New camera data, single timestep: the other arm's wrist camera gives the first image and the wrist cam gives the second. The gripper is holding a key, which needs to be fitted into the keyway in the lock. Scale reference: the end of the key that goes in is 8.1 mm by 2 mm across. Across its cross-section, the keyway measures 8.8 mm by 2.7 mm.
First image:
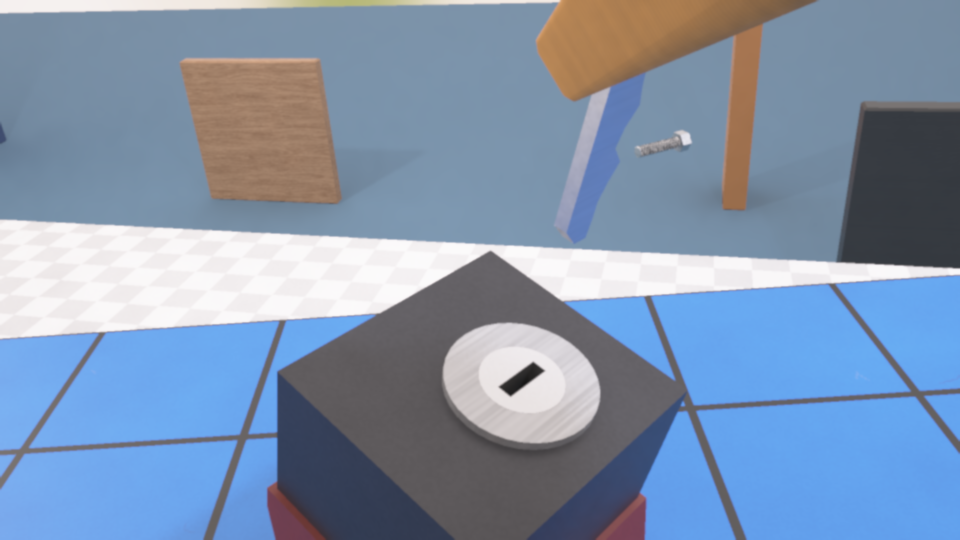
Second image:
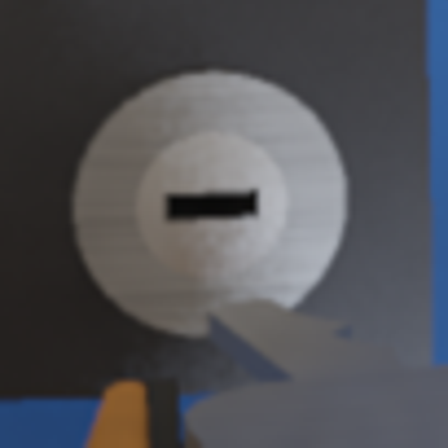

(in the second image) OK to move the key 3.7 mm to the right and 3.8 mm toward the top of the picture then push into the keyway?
Yes. It's already straight, so go ahead.
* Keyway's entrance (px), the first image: [522, 378]
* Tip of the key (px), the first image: [573, 236]
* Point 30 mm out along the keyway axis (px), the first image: [562, 231]
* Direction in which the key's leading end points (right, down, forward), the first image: [-0.17, 0.76, 0.62]
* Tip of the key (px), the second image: [253, 312]
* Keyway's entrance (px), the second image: [212, 205]
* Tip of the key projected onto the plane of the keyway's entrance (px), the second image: [173, 247]
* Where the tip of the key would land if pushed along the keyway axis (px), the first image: [525, 404]
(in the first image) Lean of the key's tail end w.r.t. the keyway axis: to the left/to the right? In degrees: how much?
Right, 1°
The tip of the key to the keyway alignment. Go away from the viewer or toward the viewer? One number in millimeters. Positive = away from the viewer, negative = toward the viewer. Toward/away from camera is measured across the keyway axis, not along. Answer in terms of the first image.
5.1
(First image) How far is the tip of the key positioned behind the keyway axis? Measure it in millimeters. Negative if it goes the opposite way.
-5.1
